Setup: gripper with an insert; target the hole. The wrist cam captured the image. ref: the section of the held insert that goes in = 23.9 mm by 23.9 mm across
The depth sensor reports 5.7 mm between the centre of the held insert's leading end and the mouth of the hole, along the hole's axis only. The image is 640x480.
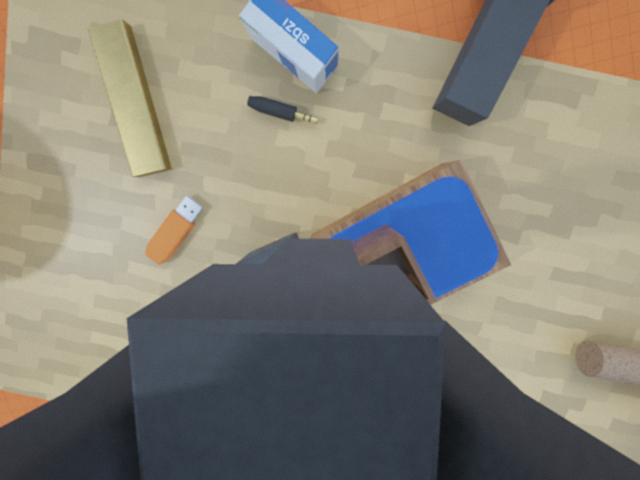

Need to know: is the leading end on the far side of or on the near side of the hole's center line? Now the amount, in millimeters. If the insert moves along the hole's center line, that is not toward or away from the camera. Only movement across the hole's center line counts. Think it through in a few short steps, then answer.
Leading end at (318, 269), hole at (387, 286)
Gap along the axis ≈ 5.7 mm
Pushed straight in, it lands at (318, 266)
Its miss has a component of 34.9 px to the near side
Scale that way ≈ 2.44 px/mm
Offset = 34.9 / 2.44 = 14.3 mm
=> Near side, 14.3 mm

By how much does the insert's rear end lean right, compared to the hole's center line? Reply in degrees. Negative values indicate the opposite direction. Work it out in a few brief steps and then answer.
Leading end at (318, 269)
50 mm back along its center line: (309, 320)
If it were straight, that would be at (309, 323)
The difference has a component of 0.8 px right
At about 4.24 px/mm, that's 0.8 / 4.24 = 0.2 mm
Its rear end leans asin(0.2 / 50) = 0° that way
=> 0

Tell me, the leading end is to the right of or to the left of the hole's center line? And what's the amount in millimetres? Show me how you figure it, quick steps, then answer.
Leading end at (318, 269), hole at (387, 286)
Gap along the axis ≈ 5.7 mm
Pushed straight in, it lands at (318, 266)
Its miss has a component of 62.4 px left
Scale that way ≈ 2.52 px/mm
Offset = 62.4 / 2.52 = 24.8 mm
=> Left, 24.8 mm

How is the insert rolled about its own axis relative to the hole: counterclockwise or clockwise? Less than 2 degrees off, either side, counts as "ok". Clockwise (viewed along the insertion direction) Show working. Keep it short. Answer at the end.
Across its leading end, its midline runs from (286, 269) to (349, 270)
Matched to the hole, that would run from (291, 284) to (346, 255)
So it's rolled about 29° clockwise
=> Clockwise
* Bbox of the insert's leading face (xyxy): [286, 238, 350, 300]
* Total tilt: 1 degree
